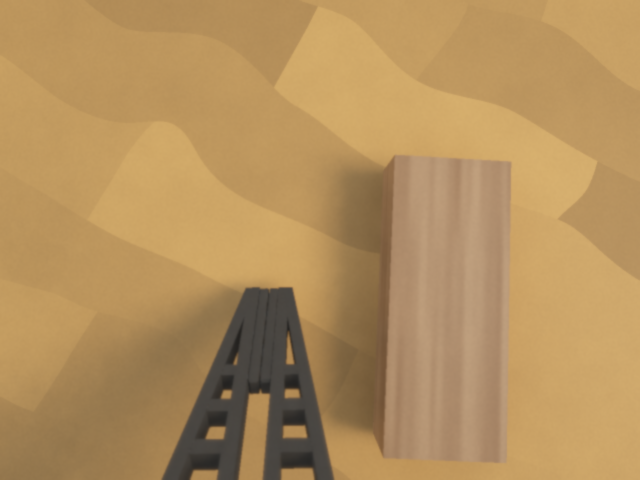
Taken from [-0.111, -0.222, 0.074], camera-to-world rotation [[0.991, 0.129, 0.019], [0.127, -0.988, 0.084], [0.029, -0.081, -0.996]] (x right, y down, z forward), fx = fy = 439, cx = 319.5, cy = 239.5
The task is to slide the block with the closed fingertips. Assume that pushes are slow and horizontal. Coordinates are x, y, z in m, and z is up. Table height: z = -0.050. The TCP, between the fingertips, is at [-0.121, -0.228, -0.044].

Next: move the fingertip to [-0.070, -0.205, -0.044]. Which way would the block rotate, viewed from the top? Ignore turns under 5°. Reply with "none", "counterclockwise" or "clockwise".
clockwise

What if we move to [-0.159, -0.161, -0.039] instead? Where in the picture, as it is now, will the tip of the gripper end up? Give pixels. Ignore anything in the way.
[160, 24]

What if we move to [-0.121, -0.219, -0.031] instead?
[269, 259]

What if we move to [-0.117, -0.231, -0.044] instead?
[283, 307]
